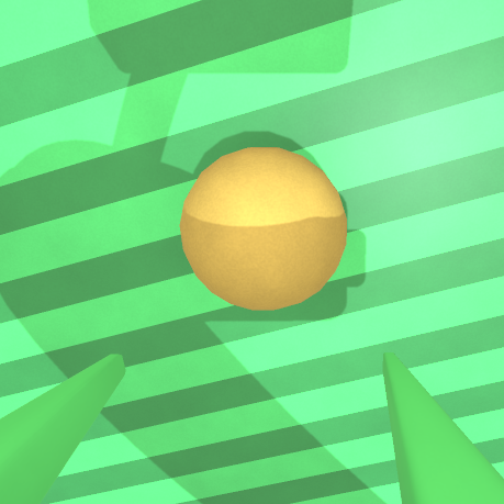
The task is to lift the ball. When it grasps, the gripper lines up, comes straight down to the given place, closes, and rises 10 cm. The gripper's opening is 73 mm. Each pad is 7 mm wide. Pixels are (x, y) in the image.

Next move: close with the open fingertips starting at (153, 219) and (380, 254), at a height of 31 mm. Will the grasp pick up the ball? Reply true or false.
true
